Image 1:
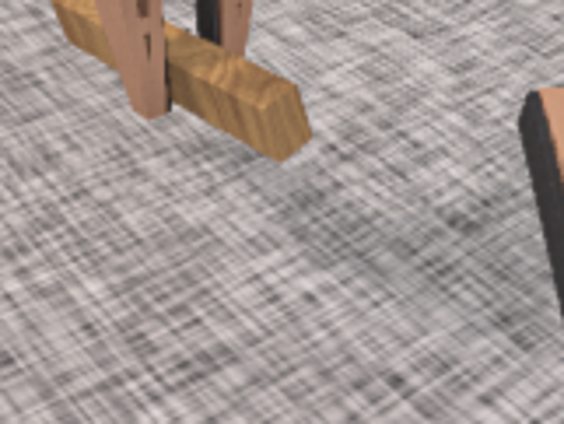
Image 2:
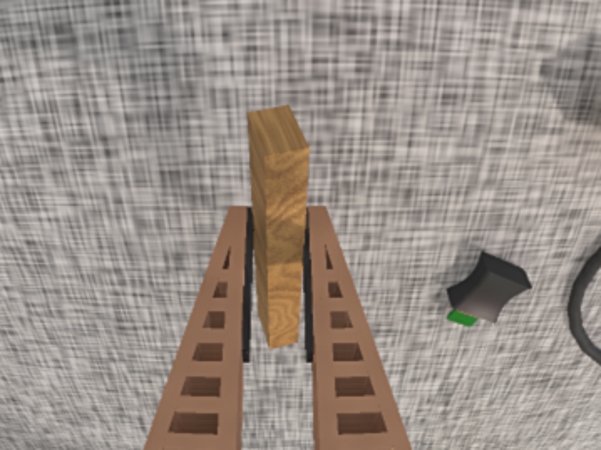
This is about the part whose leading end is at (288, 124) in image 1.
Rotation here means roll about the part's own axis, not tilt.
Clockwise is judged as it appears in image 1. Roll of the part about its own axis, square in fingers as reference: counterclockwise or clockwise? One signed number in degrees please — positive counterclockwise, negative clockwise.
17
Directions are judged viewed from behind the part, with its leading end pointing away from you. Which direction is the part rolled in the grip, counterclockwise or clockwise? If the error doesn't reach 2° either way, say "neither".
clockwise
